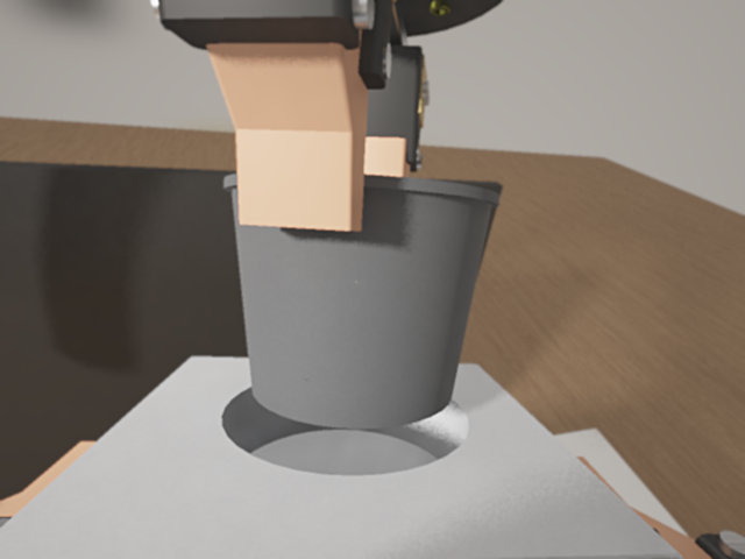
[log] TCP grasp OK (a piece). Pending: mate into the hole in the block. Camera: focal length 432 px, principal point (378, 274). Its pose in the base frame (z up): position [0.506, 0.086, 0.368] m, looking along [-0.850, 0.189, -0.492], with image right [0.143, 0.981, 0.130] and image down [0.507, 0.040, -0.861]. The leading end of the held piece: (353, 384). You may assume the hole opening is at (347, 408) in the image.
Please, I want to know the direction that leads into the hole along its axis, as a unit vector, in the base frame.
[0.41, 0.00, -0.91]
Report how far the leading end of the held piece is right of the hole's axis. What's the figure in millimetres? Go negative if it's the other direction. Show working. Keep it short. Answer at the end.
Leading end at (353, 384), hole at (347, 408)
Gap along the axis ≈ 4.5 mm
Pushed straight in, it lands at (352, 403)
Its miss has a component of 4.2 px right
Scale that way ≈ 4.31 px/mm
Offset = 4.2 / 4.31 = 1.0 mm
Answer: 1.0
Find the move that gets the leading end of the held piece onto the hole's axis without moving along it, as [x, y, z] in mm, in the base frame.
[2.9, -1.4, 1.3]
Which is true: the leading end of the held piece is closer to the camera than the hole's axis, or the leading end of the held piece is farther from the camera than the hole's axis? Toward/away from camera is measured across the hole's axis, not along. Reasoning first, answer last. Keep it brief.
Leading end at (353, 384), hole at (347, 408)
Gap along the axis ≈ 4.5 mm
Pushed straight in, it lands at (352, 403)
Its miss has a component of 5.8 px farther from the camera
Scale that way ≈ 1.73 px/mm
Offset = 5.8 / 1.73 = 3.4 mm
Answer: Farther
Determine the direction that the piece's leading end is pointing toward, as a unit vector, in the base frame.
[0.42, 0.00, -0.91]
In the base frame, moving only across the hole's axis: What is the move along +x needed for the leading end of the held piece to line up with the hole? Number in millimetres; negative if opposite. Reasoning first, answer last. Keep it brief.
Move right ≈ -1.0 mm, along [0.13, 0.99, 0.06]
Move farther from the camera ≈ -3.3 mm, along [-0.90, 0.14, -0.41]
x: -1.0 × 0.13 + -3.3 × -0.9 = 2.8 mm
Answer: 2.8
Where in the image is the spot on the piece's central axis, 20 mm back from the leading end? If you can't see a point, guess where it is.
(357, 300)
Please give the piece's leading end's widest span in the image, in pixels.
199
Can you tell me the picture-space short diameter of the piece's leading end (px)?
72
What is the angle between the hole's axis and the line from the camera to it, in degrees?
67
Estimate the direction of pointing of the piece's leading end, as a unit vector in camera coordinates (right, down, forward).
[-0.06, 0.99, 0.09]
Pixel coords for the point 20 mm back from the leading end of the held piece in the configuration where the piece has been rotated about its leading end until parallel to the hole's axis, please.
(358, 300)
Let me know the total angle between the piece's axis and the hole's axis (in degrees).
0
